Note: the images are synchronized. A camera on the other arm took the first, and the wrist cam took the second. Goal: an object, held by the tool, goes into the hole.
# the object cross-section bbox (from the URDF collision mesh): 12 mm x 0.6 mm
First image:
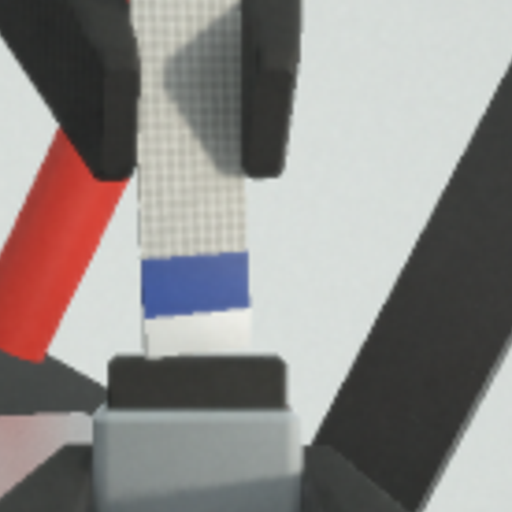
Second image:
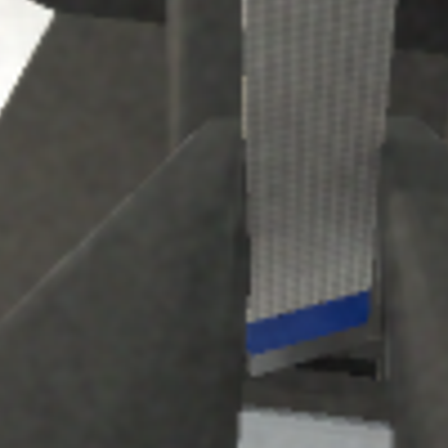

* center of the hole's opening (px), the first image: (196, 357)
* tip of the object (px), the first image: (198, 352)
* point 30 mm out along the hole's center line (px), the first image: (196, 62)
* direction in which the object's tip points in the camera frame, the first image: [0.04, 0.99, 0.11]
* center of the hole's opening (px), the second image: (310, 360)
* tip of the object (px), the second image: (308, 357)
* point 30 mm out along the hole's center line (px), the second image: (300, 203)
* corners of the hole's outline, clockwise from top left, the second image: (246, 343), (377, 359), (375, 376), (243, 361)
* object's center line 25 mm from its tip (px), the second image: (313, 213)
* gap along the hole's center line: 0.6 mm
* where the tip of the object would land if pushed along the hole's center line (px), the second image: (308, 359)
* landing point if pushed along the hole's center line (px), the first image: (198, 357)
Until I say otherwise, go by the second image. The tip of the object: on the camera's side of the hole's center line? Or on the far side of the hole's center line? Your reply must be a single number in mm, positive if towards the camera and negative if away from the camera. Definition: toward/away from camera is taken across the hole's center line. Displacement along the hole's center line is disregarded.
-0.1
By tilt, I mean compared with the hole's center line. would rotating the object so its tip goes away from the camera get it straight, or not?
yes
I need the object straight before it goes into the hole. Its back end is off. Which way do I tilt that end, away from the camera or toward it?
Toward the camera.
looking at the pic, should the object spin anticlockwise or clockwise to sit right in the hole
clockwise
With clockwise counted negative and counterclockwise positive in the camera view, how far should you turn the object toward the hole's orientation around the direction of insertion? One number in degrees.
-25.7°
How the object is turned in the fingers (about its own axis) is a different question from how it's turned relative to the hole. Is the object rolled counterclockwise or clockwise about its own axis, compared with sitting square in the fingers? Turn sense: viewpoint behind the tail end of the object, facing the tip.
counterclockwise
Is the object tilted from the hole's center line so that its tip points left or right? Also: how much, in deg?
2.9° left
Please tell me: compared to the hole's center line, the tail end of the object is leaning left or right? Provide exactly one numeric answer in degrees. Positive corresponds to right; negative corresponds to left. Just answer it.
2.9
